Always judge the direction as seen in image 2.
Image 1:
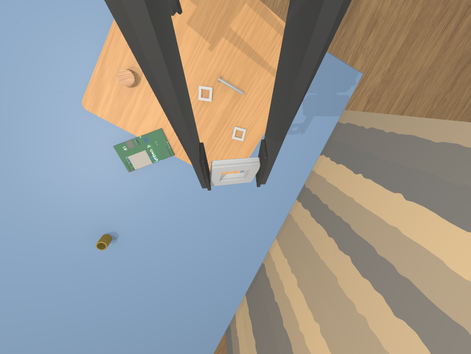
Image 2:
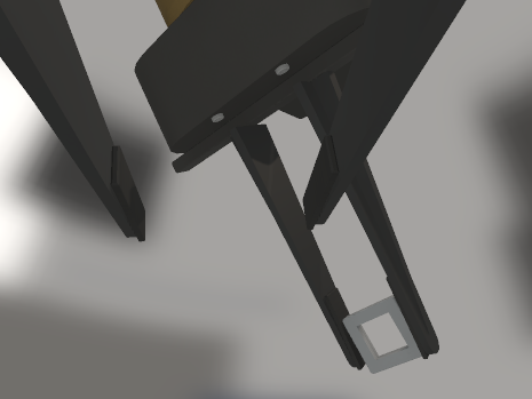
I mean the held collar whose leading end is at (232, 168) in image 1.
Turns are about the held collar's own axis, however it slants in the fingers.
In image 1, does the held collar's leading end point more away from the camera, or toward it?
Away
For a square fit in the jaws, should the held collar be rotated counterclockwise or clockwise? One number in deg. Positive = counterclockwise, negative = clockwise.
-8
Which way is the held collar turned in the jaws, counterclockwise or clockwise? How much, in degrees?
8° counterclockwise
